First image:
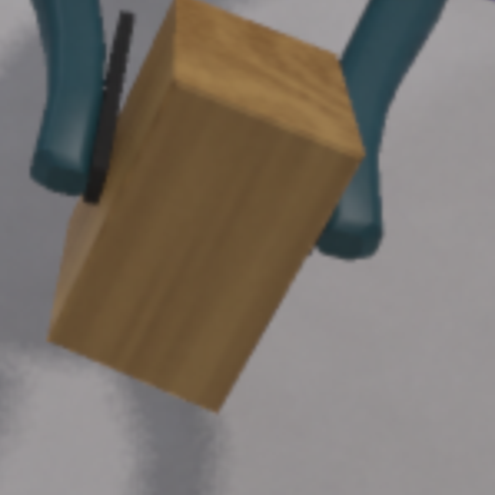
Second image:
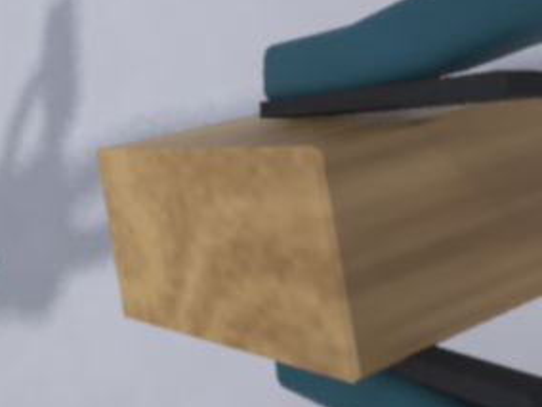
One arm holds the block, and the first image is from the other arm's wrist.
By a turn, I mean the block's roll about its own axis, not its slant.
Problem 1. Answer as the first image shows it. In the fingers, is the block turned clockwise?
Yes
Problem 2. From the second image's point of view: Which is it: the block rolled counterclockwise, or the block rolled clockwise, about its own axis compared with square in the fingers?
Counterclockwise
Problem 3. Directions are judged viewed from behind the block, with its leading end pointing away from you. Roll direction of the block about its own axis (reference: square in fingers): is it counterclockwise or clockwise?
Counterclockwise
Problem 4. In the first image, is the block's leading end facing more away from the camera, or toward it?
Toward
